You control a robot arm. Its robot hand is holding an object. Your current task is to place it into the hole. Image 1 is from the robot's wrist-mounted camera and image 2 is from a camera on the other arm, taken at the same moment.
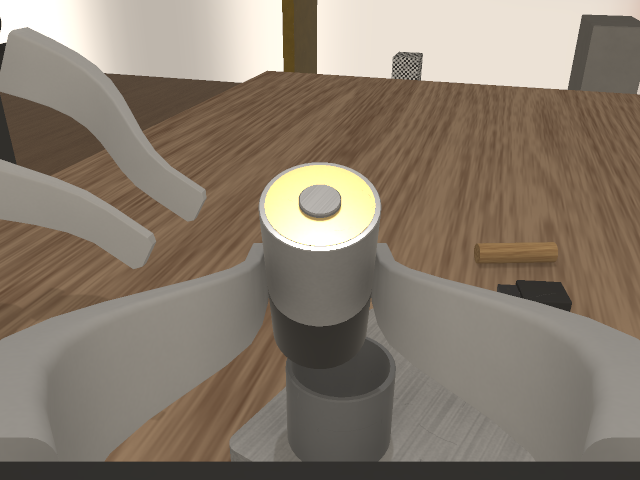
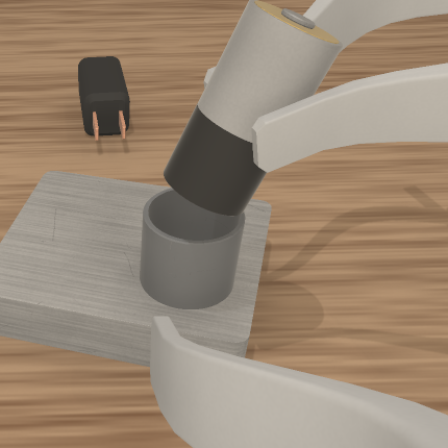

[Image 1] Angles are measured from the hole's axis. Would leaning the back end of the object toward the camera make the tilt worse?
Yes

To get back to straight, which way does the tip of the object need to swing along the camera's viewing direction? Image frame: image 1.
Toward the camera

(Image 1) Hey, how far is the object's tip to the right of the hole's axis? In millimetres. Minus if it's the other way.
-6.0

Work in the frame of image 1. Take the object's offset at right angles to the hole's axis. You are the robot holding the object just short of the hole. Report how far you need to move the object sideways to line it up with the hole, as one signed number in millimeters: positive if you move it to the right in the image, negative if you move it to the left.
+6.0 mm

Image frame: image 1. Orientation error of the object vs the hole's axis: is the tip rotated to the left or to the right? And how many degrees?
0°

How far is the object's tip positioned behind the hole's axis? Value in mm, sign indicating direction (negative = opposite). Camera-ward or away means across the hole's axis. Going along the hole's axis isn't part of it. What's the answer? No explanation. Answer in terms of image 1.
0.7

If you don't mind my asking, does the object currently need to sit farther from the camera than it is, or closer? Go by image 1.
closer
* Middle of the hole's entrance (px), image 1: (340, 363)
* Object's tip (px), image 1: (319, 327)
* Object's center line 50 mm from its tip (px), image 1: (319, 202)
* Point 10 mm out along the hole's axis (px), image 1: (341, 334)
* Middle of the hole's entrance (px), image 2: (193, 213)
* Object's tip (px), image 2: (203, 191)
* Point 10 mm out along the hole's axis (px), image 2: (196, 185)
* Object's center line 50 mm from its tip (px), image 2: (296, 21)
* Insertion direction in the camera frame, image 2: [0.03, 0.73, 0.69]
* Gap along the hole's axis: 11.8 mm
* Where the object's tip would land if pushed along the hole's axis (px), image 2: (199, 224)
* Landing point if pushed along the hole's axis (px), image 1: (319, 361)

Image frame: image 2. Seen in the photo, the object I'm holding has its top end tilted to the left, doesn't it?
No
